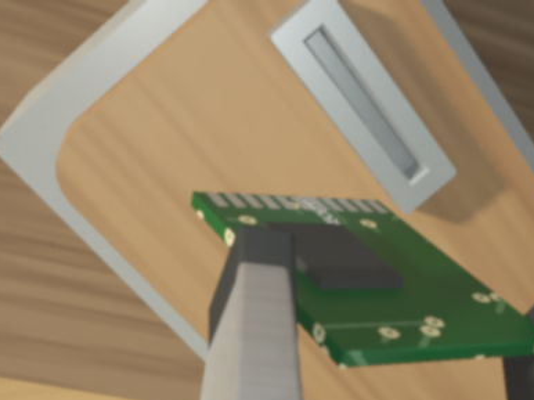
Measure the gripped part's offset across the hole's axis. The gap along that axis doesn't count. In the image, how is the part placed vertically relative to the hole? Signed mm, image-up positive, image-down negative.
-5.5 mm
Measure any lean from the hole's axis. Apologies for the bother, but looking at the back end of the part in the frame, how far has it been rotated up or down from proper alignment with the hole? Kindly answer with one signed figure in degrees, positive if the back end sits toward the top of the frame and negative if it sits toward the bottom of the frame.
-11°
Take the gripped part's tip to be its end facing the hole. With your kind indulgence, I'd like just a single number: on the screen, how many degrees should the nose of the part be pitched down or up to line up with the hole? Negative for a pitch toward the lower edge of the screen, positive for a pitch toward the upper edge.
-11°
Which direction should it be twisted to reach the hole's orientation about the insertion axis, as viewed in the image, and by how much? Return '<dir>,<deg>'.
clockwise,41
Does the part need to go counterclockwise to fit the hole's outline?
No
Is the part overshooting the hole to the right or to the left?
left
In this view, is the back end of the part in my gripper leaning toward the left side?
No
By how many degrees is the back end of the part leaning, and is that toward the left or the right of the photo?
17°, toward the right.
